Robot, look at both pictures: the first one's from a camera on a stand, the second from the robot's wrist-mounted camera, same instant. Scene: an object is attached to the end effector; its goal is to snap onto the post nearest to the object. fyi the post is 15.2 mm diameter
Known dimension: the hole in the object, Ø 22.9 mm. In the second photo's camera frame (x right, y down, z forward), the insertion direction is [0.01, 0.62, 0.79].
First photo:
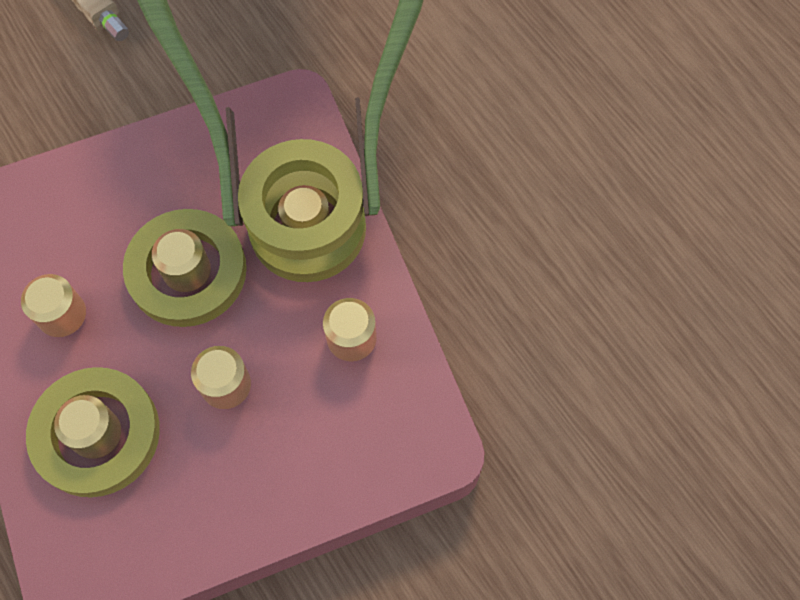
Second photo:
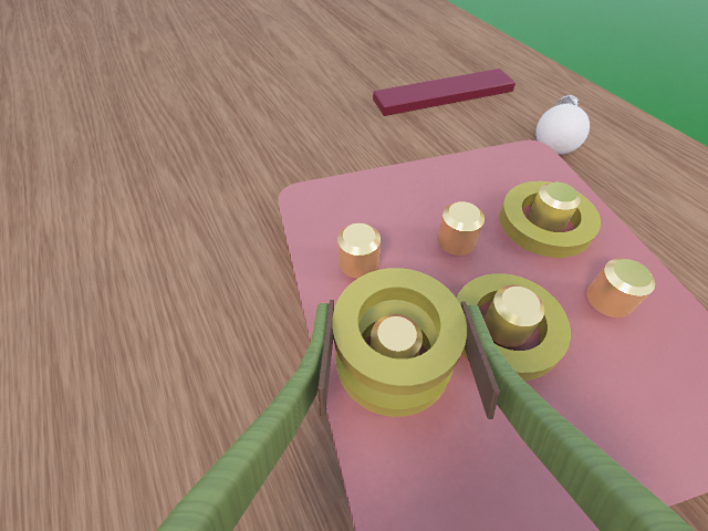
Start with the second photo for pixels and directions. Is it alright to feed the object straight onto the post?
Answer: Yes. It's lined up and straight, so slide it straight on.
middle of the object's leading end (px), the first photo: (302, 204)
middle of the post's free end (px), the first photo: (302, 204)
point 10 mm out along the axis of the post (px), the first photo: (299, 189)
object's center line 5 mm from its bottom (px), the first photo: (300, 196)
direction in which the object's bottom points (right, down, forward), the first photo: [0.01, 0.37, 0.93]
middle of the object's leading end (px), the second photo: (397, 333)
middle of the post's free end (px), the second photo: (397, 333)
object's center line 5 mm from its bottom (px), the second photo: (398, 324)
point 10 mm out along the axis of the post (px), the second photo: (399, 315)
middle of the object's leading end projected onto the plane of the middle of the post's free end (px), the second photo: (397, 333)
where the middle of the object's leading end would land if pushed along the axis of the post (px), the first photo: (302, 204)
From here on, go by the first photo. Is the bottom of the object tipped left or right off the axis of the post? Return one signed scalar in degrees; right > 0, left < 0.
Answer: 0.0
